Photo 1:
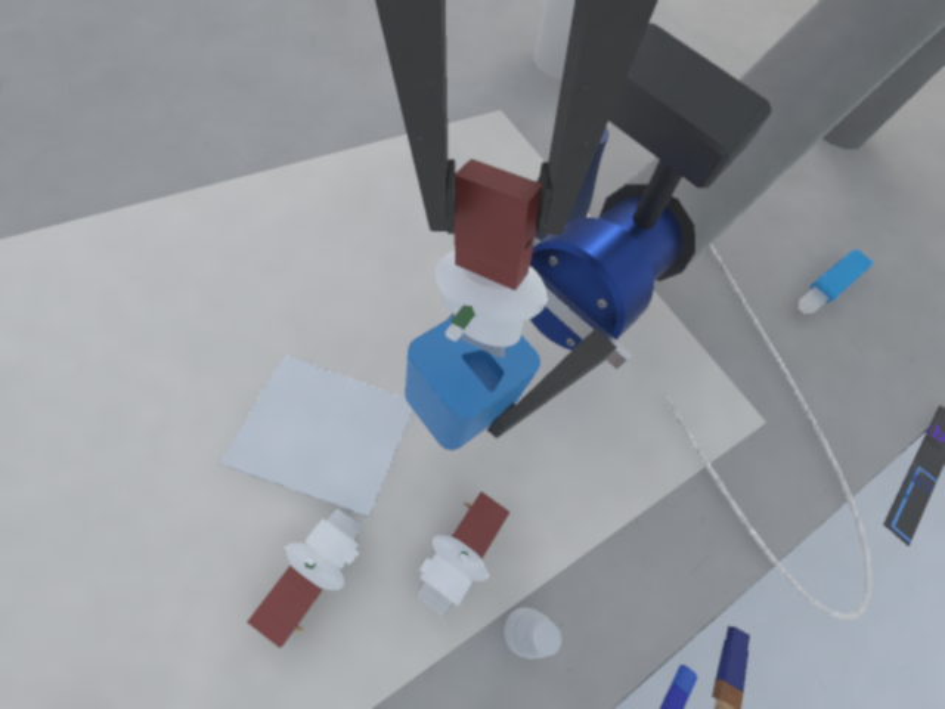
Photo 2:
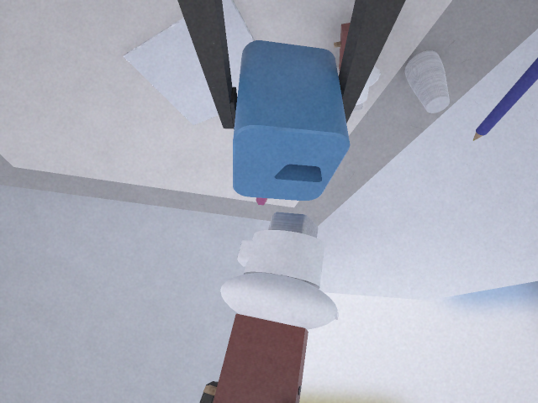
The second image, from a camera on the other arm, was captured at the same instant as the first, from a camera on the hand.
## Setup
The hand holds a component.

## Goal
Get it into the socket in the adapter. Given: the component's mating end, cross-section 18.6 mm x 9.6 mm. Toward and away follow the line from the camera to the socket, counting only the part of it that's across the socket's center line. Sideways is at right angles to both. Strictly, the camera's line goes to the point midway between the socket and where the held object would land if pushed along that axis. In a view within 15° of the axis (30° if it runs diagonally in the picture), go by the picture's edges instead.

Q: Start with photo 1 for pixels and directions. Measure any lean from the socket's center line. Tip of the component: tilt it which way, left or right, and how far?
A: 10° to the left

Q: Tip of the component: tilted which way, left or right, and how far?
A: 10° to the right

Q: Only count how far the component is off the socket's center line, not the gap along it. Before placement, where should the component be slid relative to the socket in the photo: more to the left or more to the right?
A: It should be slid more to the right.

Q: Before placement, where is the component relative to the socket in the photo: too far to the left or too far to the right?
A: It's too far to the left.

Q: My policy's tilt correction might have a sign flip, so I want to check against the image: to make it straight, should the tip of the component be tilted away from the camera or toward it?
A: The tip should be tilted away from the camera.

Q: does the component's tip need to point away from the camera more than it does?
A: yes

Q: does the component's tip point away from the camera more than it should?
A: no

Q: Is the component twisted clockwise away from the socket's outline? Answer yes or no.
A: No

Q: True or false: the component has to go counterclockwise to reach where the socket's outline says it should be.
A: False.
